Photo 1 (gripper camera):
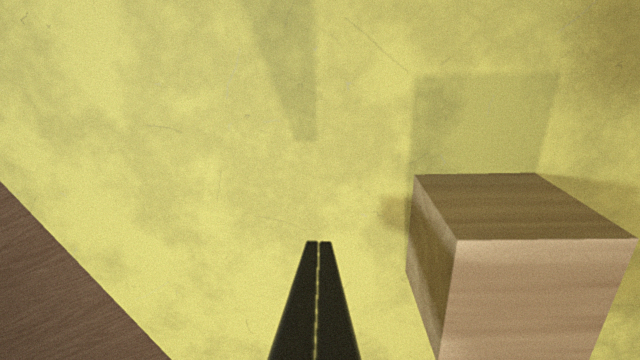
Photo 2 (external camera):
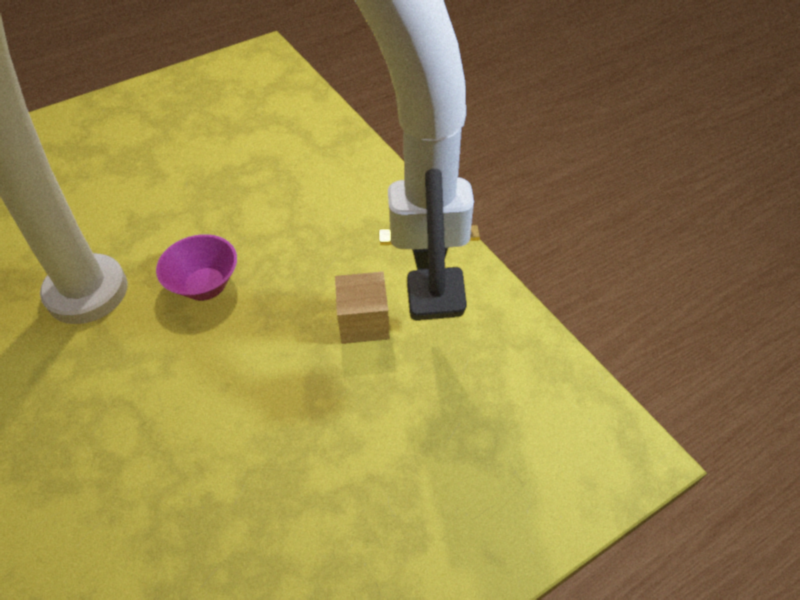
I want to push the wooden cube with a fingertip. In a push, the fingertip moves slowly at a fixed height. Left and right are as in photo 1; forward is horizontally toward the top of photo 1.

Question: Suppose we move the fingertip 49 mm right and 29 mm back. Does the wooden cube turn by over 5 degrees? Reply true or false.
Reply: true

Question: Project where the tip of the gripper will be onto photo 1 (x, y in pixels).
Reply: (450, 323)

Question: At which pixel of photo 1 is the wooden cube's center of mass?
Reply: (491, 259)

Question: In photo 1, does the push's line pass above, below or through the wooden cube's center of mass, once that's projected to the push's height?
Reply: Below it
